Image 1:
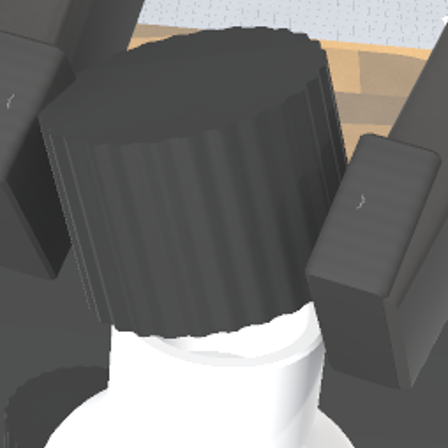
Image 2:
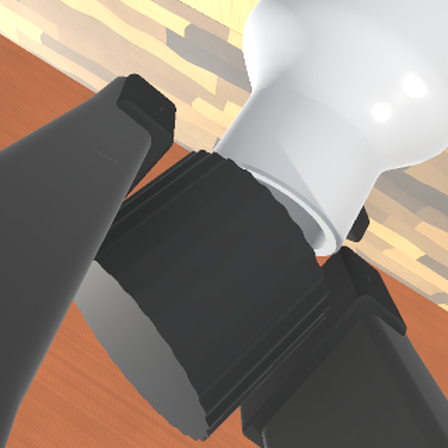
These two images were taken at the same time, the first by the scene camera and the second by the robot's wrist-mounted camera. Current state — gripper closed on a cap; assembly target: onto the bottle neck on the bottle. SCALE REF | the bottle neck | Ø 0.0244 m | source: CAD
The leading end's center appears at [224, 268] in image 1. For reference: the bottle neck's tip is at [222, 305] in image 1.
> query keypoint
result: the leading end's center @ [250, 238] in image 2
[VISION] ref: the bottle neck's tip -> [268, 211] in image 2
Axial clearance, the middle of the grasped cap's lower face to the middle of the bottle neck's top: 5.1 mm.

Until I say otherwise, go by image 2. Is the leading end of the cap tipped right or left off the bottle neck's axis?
Right
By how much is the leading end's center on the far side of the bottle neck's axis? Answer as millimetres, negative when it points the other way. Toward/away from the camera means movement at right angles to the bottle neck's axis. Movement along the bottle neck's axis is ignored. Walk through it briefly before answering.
Image 2: leading end at [250, 238], bottle neck at [268, 211]
Image 1: leading end at [224, 268], bottle neck at [222, 305]
Let g be the gap along the axis, d the offset away from image 2's camera, and s the offset to the right in image 2
s ≈ -0.1 mm
In image 2 it looks 4.8 mm out along the axis: 0.95 g + 0.32 d = 4.8
In image 1 it looks 4.2 mm out along the axis: 0.82 g - 0.57 d = 4.2
Solving: g = 5.1 mm, d = -0.1 mm
Answer: -0.1
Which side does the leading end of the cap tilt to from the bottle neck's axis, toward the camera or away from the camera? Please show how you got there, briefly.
If it were straight, the cap would be seen about 73° from end-on
It's seen about 67° from end-on
Its rear end leans 73 - 67 = 6° toward the camera, so its leading end points away from the camera
Answer: Away
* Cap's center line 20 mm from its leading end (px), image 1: [186, 103]
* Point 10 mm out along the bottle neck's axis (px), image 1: [229, 231]
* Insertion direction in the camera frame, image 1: [-0.08, 0.82, 0.57]
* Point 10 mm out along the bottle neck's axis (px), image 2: [233, 267]
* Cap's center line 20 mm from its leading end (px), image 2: [143, 330]
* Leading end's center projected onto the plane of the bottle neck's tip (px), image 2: [267, 210]
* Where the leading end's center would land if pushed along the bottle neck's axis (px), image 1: [221, 305]
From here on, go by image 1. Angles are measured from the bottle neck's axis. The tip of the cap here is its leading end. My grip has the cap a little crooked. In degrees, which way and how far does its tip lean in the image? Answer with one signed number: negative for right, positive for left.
-17°
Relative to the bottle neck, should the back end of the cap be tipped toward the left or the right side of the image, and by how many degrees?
Toward the right side, 17 degrees
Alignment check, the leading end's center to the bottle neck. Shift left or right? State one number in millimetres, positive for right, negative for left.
0.1
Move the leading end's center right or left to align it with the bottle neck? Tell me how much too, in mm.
Right, 0.1 mm
